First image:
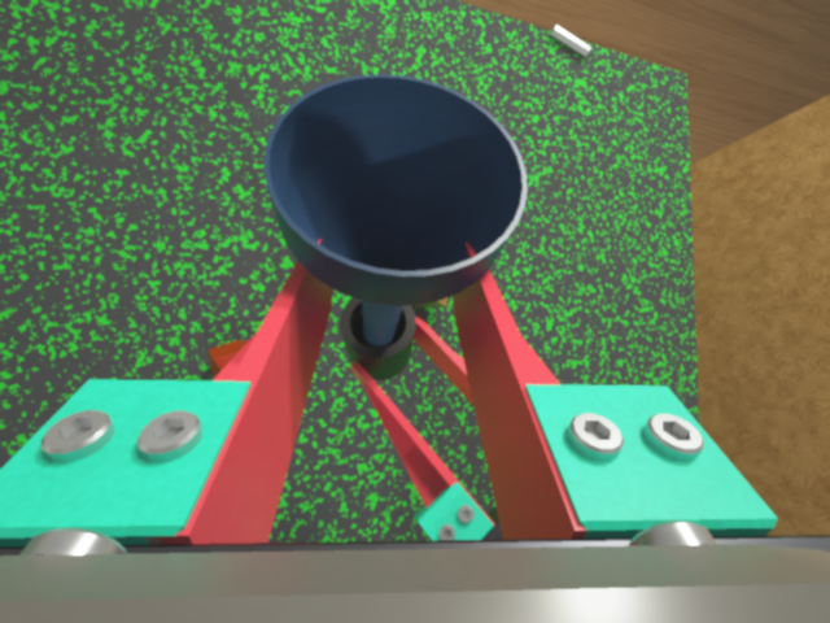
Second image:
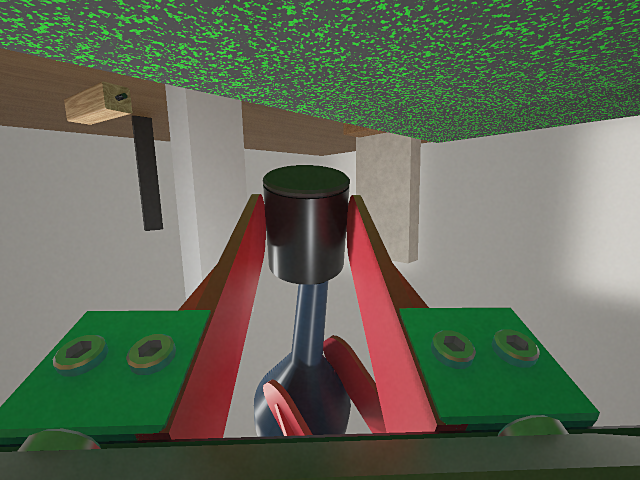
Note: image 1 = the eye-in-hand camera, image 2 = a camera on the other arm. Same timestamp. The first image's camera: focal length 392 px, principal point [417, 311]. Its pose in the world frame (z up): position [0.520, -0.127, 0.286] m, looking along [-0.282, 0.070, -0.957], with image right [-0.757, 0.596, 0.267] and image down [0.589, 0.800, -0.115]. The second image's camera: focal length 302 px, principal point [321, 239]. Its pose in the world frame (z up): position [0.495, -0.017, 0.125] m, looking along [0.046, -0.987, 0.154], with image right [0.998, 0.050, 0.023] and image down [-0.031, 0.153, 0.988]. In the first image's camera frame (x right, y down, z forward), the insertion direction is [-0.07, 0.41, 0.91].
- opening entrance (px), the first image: [378, 321]
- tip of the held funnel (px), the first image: [379, 331]
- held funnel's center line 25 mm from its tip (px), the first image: [383, 298]
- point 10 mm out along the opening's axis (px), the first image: [377, 310]
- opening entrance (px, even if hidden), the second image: [306, 261]
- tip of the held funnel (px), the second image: [314, 275]
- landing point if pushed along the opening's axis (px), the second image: [314, 267]
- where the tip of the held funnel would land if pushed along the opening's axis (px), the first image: [379, 334]

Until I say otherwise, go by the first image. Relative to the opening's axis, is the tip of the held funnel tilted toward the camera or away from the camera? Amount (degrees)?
0.3° toward

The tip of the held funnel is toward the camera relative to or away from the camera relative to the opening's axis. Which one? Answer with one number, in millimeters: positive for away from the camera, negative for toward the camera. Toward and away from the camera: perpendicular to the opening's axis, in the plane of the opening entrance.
-4.8

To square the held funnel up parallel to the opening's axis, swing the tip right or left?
right

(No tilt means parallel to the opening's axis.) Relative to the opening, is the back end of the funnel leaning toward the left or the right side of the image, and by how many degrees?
Toward the right side, 4.1 degrees

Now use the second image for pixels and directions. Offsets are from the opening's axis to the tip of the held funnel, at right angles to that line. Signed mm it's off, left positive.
-2.8 mm

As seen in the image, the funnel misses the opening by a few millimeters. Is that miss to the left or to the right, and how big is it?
To the right, 2.8 mm
